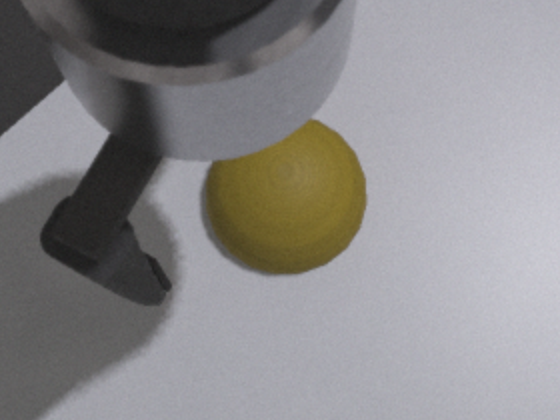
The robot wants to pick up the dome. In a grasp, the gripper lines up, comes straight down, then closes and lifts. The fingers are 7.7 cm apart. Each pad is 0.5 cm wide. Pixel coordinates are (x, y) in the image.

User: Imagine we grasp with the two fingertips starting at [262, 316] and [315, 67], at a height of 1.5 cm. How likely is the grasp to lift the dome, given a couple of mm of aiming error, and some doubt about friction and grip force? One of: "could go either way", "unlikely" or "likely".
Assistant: could go either way
